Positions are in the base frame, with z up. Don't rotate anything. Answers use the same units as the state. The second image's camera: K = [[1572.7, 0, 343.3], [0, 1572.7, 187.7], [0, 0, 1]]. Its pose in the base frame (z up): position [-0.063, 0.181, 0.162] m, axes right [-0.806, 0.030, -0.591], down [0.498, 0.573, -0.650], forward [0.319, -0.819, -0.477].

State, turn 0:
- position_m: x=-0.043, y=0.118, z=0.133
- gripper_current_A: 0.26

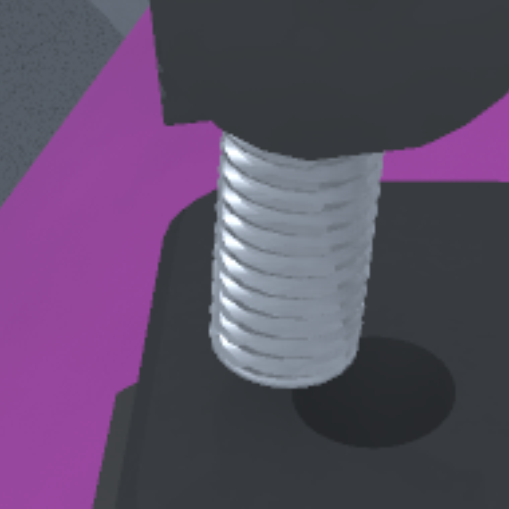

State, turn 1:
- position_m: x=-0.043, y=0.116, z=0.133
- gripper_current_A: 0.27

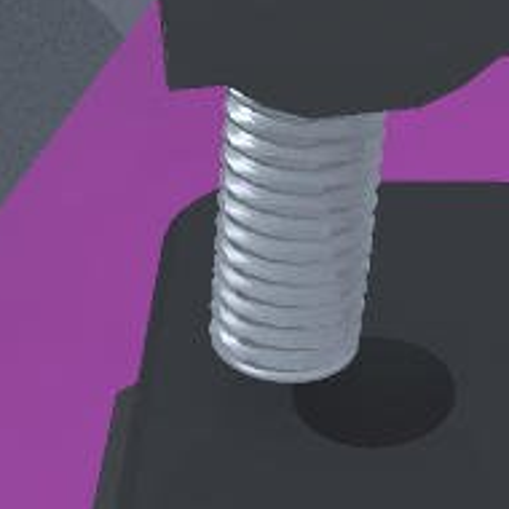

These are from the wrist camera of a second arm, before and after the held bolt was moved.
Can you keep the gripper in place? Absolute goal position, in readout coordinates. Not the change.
x=-0.043, y=0.116, z=0.133
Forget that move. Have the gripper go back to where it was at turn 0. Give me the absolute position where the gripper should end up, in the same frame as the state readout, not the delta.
x=-0.043, y=0.118, z=0.133
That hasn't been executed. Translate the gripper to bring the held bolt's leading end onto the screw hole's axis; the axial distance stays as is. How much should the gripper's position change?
x=-0.004, y=0.001, z=-0.003
